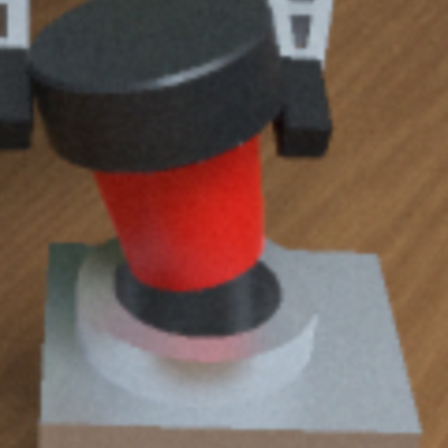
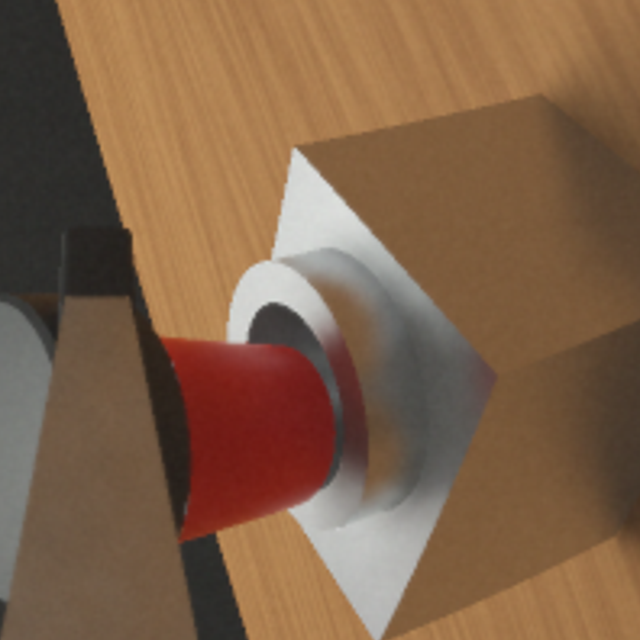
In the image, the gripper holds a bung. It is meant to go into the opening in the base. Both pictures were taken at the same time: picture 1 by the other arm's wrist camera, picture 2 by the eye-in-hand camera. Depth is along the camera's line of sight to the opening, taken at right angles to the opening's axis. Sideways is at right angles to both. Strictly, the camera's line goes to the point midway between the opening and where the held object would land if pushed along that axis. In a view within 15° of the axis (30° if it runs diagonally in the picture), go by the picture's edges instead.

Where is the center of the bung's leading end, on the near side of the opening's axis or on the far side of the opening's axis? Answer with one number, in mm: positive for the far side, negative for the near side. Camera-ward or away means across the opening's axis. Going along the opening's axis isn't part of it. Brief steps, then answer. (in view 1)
View 1: leading end at [196, 250], opening at [197, 287]
View 2: leading end at [281, 426], opening at [291, 397]
Let g be the gap along the axis, d the offset away from view 1's camera, and s the offset to the right in view 1
s ≈ -0.8 mm
In view 1 it looks 6.7 mm out along the axis: 0.82 g + 0.57 d = 6.7
In view 2 it looks 2.6 mm out along the axis: 0.9 g - 0.23 d + 0.37 s = 2.6
Solving: g = 4.5 mm, d = 5.2 mm
Answer: 5.2
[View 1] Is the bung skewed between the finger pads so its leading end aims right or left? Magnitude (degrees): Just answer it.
right, 16 degrees
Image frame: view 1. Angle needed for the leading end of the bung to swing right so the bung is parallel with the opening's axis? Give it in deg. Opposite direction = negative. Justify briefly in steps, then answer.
Leading end at [196, 250]
30 mm back along its center line: [165, 109]
If it were straight, that would be at [208, 108]
The difference has a component of 43.1 px left
At about 5.73 px/mm, that's 43.1 / 5.73 = 7.5 mm
Its tail end leans asin(7.5 / 30) = 14° that way, so its leading end points right
Answer: -14
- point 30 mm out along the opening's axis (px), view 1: [210, 145]
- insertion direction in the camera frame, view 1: [-0.04, 0.77, 0.64]
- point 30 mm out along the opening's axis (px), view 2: [109, 443]
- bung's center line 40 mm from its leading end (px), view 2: [38, 449]
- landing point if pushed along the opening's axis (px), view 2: [307, 419]
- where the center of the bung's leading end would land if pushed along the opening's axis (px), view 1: [195, 270]
